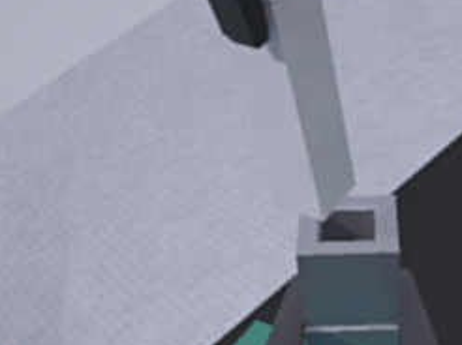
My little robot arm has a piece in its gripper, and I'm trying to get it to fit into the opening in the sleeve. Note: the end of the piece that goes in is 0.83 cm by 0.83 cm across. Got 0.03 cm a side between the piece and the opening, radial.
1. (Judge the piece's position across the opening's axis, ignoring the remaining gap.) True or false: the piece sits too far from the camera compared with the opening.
False
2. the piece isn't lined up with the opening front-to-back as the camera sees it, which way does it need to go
back, away from the camera
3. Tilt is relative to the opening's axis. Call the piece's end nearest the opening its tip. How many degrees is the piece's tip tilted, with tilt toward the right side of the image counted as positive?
6°
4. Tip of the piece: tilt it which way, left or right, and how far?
6° to the left
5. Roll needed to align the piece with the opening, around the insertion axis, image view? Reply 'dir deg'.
ccw 33
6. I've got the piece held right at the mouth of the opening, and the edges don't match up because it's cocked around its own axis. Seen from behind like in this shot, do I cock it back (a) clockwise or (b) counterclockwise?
b
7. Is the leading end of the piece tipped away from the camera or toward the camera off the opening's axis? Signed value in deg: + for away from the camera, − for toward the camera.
8
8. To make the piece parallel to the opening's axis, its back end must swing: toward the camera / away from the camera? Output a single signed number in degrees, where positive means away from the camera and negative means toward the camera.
8
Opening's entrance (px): [347, 223]
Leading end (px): [316, 195]
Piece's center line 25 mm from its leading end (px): [277, 34]
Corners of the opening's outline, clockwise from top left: [321, 208], [374, 207], [375, 239], [319, 240]
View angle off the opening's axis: 55 degrees
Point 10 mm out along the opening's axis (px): [344, 169]
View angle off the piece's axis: 49 degrees
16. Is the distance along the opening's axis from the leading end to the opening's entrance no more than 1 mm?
No
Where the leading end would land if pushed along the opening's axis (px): [321, 257]
